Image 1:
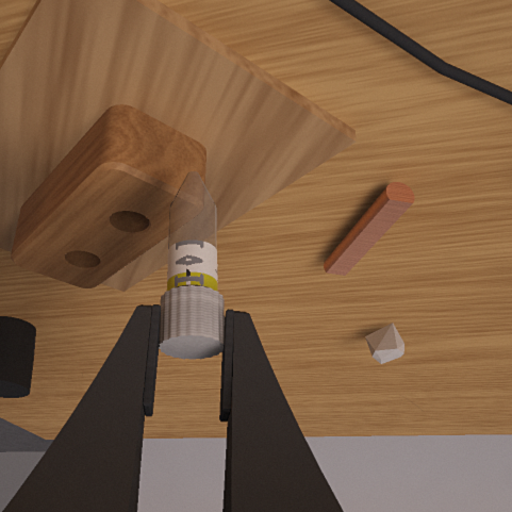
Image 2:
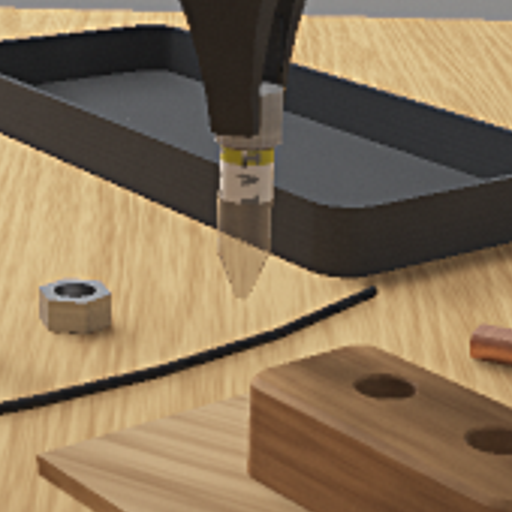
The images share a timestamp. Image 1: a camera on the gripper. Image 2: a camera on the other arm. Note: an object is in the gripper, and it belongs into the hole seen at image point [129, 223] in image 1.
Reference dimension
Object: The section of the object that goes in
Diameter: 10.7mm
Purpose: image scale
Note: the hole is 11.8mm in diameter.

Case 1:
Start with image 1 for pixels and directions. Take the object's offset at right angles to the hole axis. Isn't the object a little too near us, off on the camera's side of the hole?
Yes
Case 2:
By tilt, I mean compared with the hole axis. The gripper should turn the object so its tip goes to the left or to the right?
So the tip goes to the right.
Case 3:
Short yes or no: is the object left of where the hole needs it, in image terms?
No
